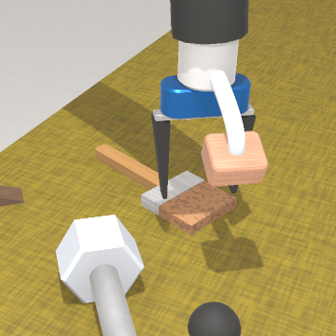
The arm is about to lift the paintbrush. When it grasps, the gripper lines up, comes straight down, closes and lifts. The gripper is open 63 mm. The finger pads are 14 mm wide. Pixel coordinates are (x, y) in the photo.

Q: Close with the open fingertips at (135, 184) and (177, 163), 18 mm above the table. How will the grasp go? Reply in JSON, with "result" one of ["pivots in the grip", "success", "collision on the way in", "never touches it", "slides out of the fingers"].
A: {"result": "never touches it"}
